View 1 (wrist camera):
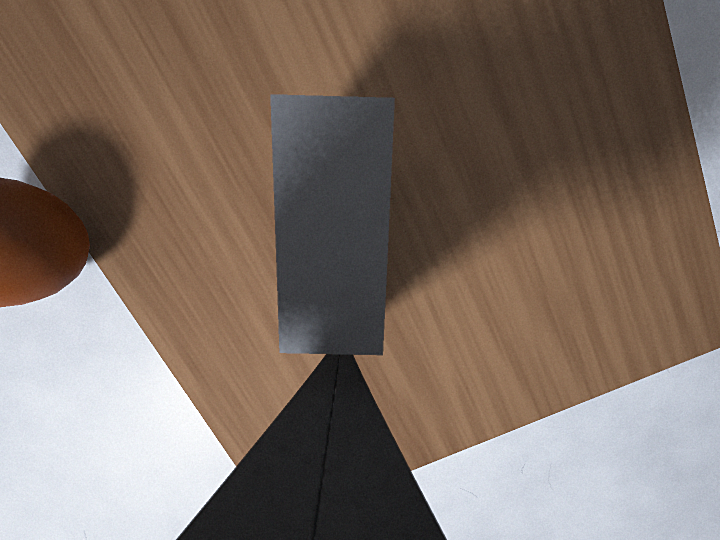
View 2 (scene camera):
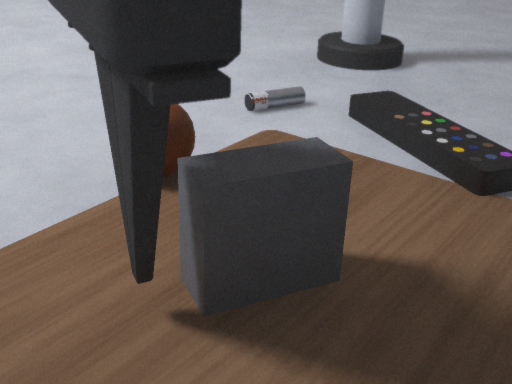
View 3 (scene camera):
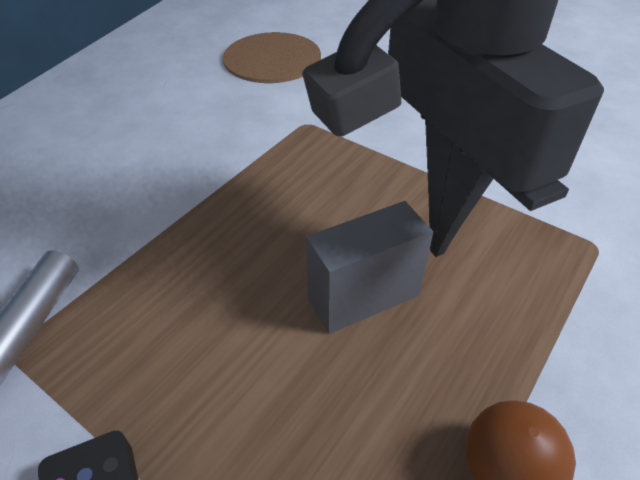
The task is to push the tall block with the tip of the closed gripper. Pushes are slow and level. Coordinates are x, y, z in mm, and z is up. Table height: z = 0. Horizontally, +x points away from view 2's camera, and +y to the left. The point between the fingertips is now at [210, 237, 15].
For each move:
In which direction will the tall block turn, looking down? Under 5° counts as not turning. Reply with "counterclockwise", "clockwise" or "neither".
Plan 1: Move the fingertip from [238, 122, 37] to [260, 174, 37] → counterclockwise
